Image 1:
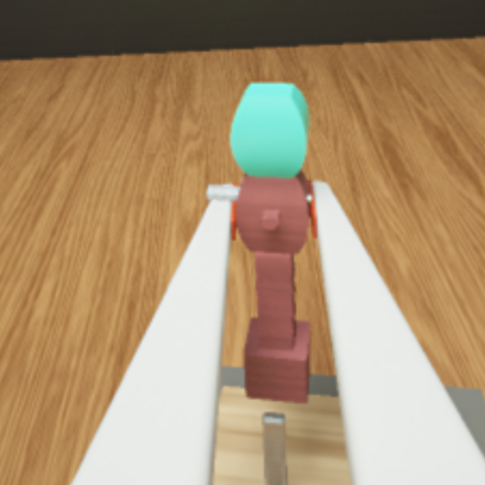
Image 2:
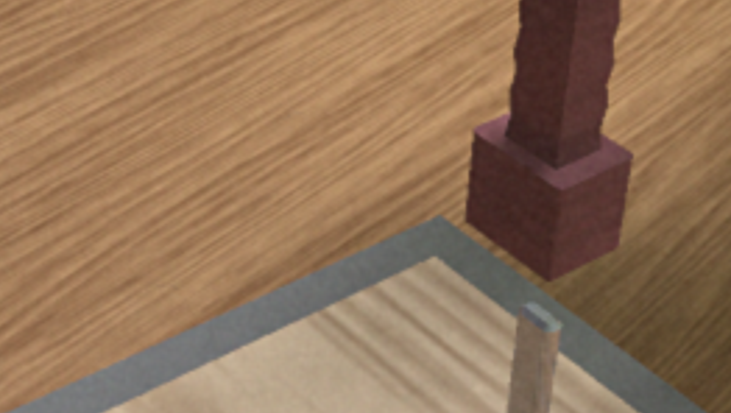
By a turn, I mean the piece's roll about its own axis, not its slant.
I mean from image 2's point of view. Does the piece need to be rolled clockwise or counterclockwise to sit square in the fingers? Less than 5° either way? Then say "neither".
Counterclockwise
